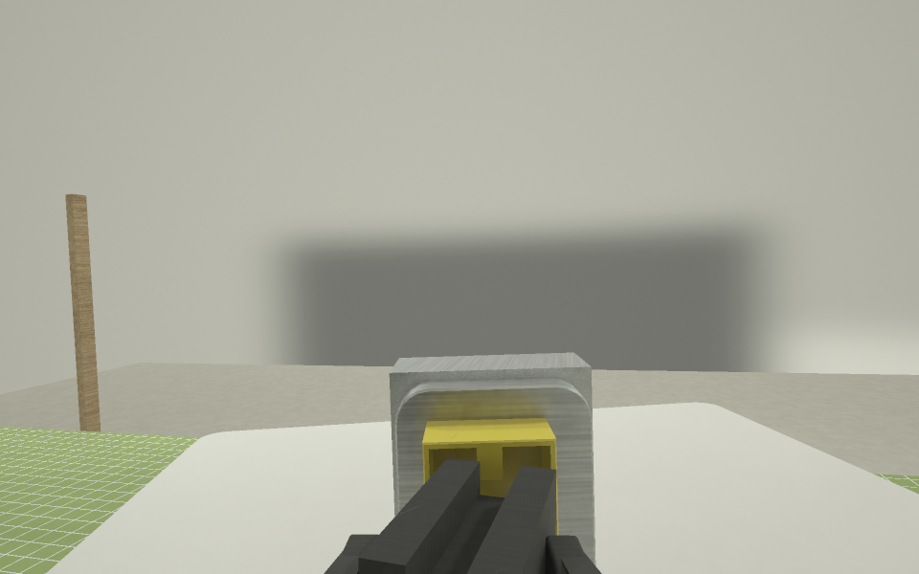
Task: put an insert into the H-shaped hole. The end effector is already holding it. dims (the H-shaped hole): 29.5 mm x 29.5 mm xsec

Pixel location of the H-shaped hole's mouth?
(491, 507)
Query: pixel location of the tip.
(500, 517)
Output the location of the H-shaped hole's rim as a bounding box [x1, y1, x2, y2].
[429, 446, 553, 567]
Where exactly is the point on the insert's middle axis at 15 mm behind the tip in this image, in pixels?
(484, 549)
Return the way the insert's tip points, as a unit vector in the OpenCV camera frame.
[0.29, -0.05, 0.96]
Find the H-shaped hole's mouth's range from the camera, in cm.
14.7 cm
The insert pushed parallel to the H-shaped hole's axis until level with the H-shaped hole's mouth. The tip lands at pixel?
(498, 508)
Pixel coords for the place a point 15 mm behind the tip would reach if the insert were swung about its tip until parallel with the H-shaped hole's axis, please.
(505, 550)
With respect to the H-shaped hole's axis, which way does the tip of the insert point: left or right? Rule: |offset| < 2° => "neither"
right
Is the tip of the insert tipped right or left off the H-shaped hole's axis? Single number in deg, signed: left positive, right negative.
-16
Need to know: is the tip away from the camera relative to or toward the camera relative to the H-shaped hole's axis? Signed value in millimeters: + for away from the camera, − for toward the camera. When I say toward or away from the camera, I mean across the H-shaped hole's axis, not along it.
+1
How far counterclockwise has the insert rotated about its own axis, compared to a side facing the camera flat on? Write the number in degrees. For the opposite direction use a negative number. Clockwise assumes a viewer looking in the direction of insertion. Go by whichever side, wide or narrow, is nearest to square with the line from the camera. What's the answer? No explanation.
+24
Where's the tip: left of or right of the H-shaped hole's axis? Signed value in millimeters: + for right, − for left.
+2
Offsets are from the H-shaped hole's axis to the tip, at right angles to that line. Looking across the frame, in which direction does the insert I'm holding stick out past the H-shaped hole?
To the right.
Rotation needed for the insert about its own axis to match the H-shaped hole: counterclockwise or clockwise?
counterclockwise
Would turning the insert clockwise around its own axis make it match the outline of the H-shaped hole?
no
